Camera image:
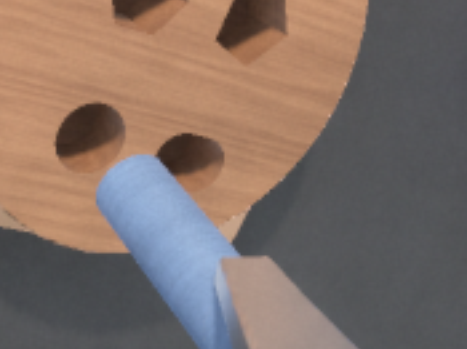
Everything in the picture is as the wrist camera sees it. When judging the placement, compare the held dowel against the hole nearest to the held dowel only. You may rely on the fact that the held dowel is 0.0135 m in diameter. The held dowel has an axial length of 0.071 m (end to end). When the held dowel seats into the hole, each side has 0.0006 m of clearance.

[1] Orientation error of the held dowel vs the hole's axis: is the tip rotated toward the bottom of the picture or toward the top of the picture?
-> up

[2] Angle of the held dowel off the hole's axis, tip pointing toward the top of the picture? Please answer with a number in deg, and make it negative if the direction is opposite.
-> 12.5

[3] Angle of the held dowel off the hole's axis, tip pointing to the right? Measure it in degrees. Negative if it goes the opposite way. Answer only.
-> -8.5

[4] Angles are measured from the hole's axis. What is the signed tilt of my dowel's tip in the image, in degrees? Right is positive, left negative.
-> -8.5°
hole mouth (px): (90, 139)
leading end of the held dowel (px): (129, 186)
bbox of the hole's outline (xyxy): [55, 103, 125, 173]
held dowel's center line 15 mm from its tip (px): (171, 239)
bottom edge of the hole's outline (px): (87, 173)
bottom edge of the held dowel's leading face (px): (121, 216)
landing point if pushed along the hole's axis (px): (89, 140)
